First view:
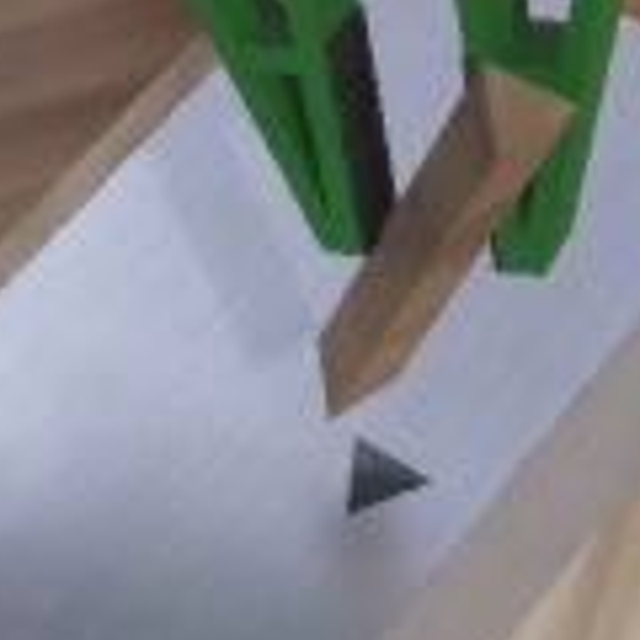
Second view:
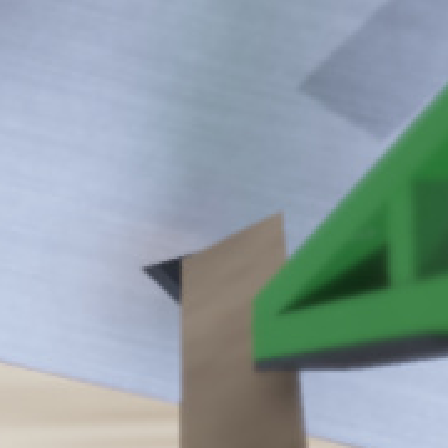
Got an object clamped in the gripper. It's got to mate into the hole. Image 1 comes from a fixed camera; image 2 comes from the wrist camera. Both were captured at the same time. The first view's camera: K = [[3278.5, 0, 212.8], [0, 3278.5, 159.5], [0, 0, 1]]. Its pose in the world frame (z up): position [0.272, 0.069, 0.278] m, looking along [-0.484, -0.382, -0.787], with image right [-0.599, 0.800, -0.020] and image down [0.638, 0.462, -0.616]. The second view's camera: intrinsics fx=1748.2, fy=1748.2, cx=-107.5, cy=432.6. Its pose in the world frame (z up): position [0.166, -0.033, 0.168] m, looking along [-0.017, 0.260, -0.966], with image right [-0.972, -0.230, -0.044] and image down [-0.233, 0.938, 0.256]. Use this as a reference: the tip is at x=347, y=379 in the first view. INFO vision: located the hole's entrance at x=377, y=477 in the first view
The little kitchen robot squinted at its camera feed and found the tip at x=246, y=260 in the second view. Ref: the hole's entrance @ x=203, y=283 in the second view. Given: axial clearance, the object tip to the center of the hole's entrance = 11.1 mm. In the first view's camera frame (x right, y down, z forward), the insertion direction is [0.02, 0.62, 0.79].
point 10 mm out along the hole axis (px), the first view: x=380, y=412
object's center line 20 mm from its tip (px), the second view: x=254, y=407
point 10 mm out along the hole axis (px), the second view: x=221, y=308
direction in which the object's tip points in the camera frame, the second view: [0.14, -0.52, 0.84]
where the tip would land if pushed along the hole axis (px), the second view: x=223, y=236
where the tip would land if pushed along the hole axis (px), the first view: x=346, y=451
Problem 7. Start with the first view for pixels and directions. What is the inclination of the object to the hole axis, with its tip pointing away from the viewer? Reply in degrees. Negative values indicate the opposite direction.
12
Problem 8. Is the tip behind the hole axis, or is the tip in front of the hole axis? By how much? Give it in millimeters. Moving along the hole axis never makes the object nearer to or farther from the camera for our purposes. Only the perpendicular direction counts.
behind, 2.5 mm
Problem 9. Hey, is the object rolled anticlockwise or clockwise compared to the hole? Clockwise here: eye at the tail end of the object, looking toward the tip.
anticlockwise
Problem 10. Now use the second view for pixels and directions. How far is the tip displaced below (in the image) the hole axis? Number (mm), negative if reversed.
-3.5
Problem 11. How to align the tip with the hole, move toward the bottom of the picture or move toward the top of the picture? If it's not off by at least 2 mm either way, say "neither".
down
